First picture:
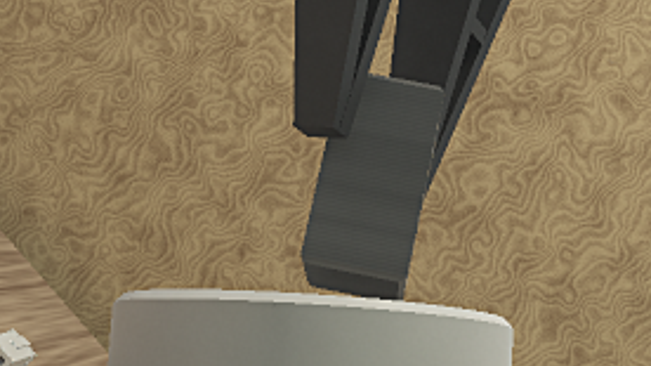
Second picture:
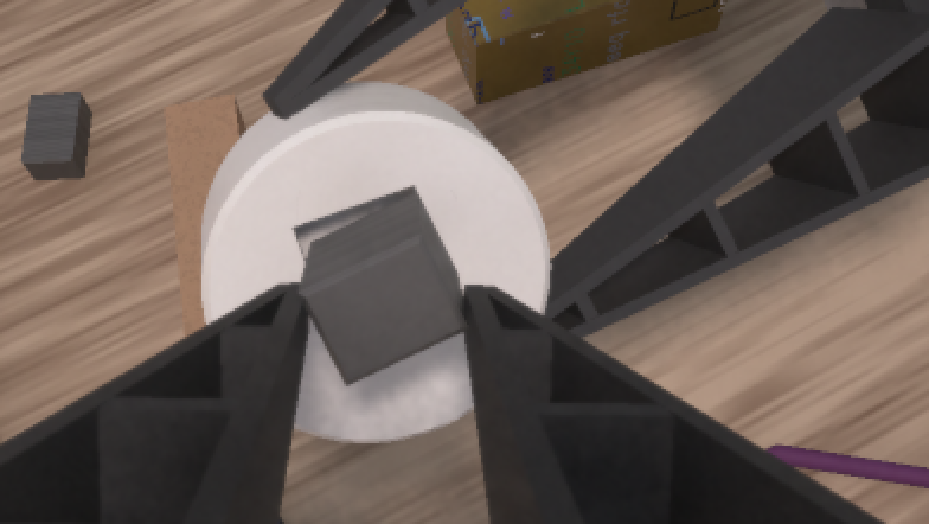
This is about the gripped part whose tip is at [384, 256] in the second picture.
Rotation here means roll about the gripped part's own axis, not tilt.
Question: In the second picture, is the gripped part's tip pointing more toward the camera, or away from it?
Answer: away
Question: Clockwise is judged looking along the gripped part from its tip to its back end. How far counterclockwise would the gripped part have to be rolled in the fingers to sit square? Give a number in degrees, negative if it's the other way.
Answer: 26.7
